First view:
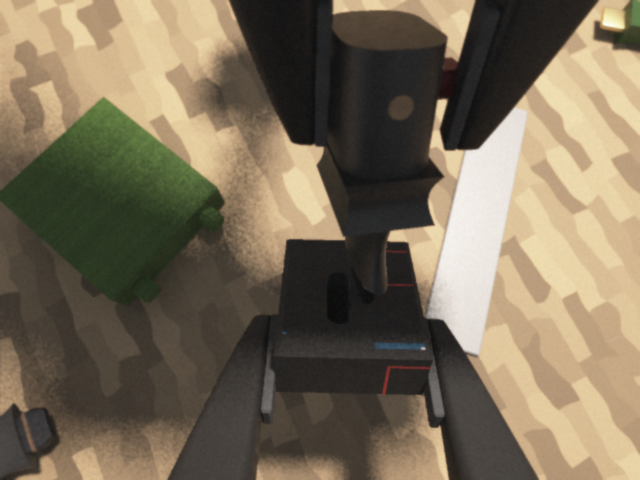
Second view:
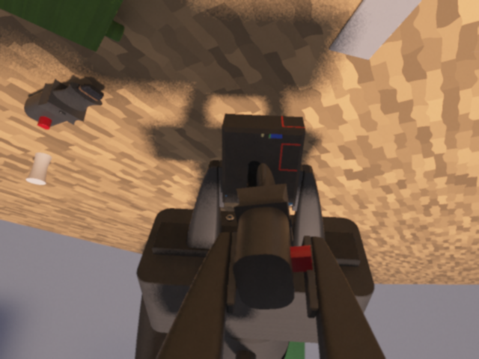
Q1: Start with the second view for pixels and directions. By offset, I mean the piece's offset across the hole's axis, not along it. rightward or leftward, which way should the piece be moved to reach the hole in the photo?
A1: leftward
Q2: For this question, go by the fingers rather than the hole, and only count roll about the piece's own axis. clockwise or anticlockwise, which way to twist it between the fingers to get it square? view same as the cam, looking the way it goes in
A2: clockwise
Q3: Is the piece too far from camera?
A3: No
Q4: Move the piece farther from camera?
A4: Yes
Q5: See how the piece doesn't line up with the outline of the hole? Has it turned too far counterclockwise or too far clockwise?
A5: counterclockwise
